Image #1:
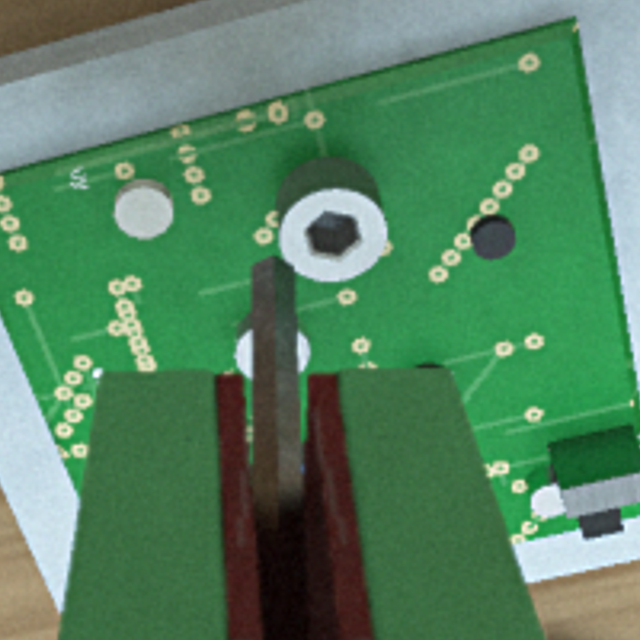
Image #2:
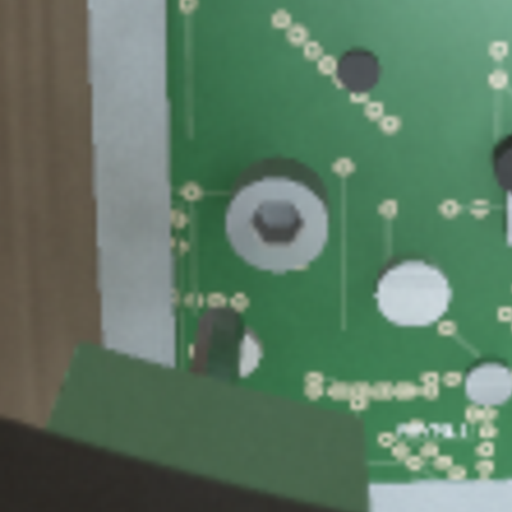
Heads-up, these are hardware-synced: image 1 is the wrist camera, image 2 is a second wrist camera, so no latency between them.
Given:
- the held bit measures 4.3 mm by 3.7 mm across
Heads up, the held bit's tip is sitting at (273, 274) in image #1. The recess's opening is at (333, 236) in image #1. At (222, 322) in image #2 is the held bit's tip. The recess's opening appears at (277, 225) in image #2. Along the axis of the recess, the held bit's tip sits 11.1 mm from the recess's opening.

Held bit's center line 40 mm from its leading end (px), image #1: (279, 594)
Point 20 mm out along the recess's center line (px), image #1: (352, 360)
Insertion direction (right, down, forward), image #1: [-0.01, -0.60, 0.80]
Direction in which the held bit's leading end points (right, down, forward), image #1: [0.04, -0.61, 0.79]
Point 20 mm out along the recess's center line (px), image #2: (267, 316)
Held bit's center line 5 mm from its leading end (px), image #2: (218, 349)
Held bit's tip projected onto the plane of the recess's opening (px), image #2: (231, 272)
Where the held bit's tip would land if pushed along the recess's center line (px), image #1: (266, 209)

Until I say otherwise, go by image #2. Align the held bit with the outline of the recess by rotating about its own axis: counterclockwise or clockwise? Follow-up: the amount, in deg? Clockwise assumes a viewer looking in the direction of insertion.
Counterclockwise, 16°

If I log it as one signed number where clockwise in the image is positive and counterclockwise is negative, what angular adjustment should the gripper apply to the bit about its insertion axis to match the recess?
-16°

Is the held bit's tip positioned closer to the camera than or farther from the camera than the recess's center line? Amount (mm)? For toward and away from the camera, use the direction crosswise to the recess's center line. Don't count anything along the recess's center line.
Farther, 6 mm

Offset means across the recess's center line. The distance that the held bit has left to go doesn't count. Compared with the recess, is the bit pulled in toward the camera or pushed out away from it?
Pushed out

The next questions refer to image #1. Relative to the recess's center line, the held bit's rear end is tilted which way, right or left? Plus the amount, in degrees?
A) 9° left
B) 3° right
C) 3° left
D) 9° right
C
